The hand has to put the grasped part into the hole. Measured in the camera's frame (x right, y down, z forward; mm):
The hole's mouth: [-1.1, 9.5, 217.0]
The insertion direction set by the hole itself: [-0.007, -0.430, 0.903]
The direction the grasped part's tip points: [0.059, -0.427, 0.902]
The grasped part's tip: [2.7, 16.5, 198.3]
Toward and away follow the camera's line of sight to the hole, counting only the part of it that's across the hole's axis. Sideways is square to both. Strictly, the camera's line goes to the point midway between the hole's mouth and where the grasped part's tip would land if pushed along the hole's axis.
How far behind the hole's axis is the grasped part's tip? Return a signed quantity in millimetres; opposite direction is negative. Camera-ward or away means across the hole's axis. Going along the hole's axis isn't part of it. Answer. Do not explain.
-2
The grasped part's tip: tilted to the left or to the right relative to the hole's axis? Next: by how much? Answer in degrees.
4° right
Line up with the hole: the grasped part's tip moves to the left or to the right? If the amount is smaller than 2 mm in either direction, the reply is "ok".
left
